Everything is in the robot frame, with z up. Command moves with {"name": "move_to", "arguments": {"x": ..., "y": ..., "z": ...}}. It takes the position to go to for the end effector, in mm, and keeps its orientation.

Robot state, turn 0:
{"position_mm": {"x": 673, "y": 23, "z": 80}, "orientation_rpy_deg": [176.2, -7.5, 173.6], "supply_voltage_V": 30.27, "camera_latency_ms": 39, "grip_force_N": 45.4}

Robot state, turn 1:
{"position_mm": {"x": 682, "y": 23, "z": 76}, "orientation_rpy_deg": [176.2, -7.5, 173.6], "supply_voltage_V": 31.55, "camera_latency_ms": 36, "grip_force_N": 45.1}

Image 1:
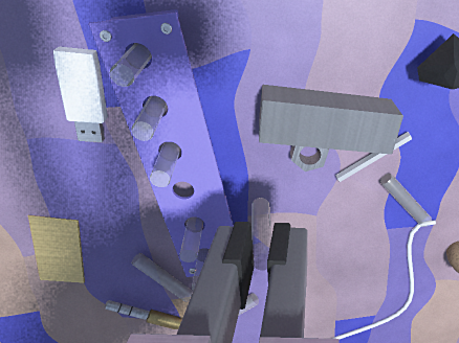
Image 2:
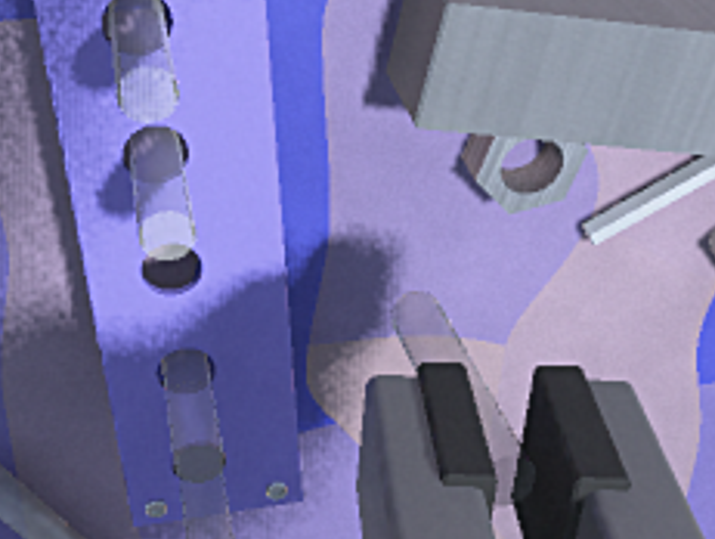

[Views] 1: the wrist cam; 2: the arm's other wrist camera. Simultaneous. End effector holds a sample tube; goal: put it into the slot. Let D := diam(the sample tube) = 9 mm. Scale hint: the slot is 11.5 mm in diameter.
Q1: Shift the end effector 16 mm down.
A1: {"name": "move_to", "arguments": {"x": 682, "y": 23, "z": 60}}
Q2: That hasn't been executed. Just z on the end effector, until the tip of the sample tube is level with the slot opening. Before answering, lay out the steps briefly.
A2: Now at {"x": 682, "y": 23, "z": 76}
Move by {"x": 0, "y": 0, "z": -16}
x: 682 + 0 = 682
y: 23 + 0 = 23
z: 76 - 16 = 60
Answer: {"name": "move_to", "arguments": {"x": 682, "y": 23, "z": 60}}
